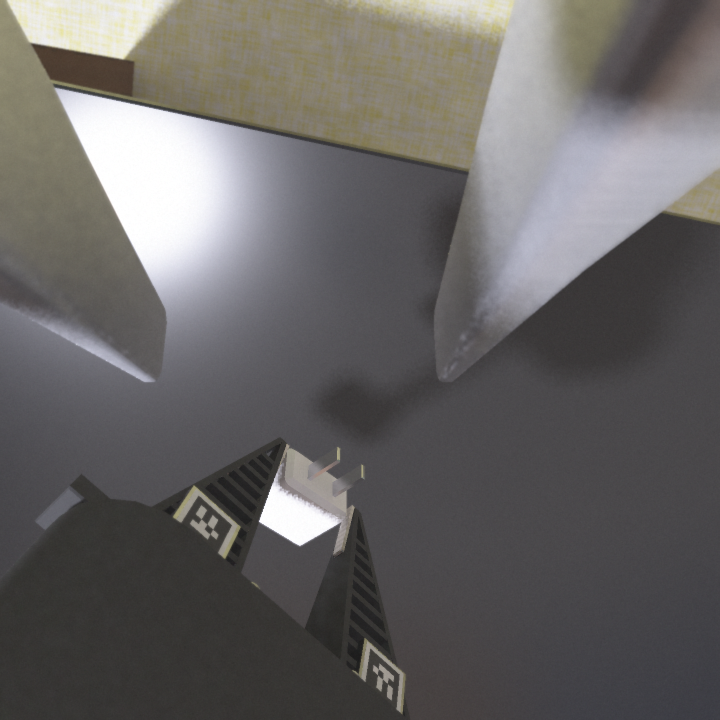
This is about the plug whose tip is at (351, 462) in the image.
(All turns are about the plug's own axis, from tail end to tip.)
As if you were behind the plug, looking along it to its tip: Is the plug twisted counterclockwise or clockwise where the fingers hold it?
Clockwise
